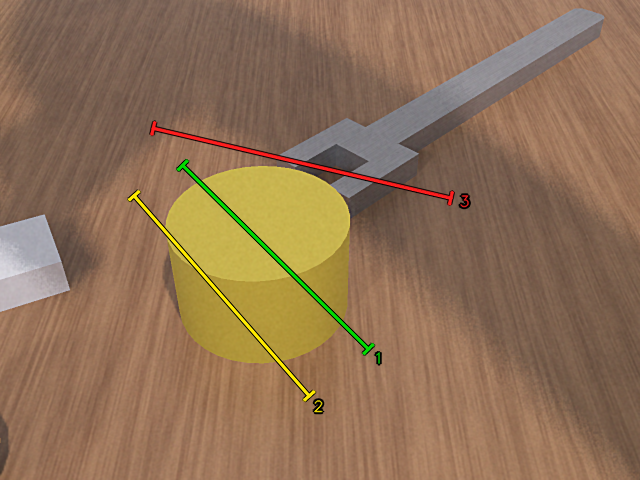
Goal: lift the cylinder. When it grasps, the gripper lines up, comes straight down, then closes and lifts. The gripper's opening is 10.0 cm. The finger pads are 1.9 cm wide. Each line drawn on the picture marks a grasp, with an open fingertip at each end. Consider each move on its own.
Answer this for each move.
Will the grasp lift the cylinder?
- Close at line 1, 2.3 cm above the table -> Yes.
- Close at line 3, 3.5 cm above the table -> No.
